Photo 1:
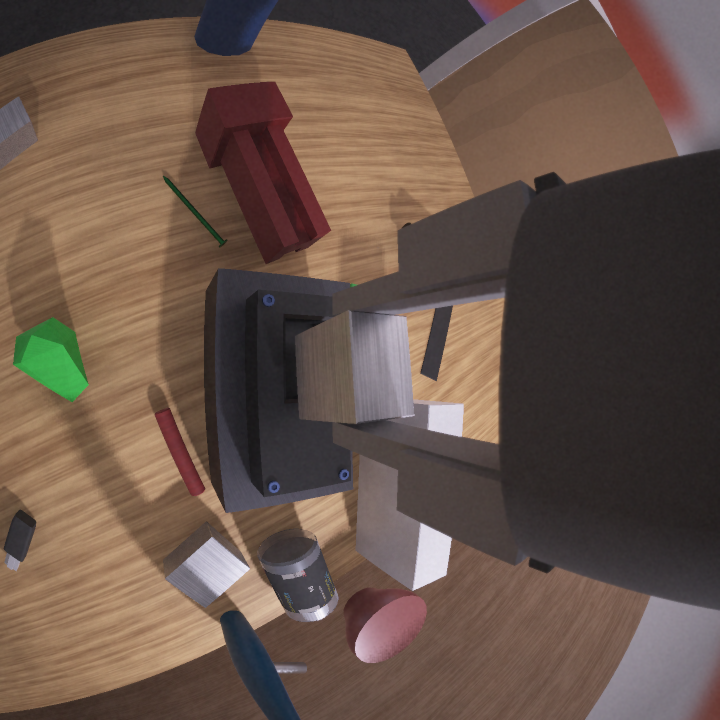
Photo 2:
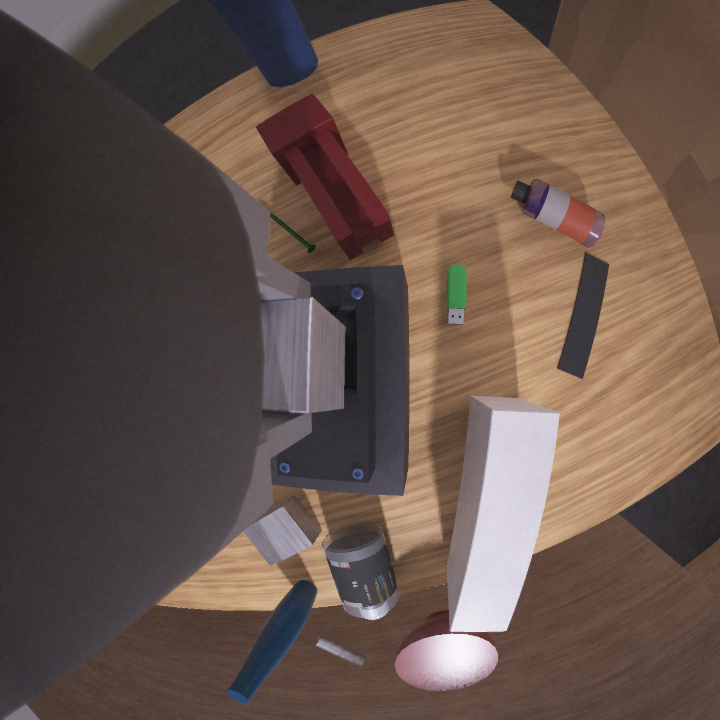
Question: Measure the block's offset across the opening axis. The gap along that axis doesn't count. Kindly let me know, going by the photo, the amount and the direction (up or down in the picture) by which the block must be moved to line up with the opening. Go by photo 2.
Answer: Up, 9.6 mm
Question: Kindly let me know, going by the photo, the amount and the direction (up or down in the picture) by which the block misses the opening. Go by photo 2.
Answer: Down, 9.6 mm
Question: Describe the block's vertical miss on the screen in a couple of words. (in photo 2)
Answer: Too far down
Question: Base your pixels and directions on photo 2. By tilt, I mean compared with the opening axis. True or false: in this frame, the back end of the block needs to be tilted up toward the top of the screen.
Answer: False
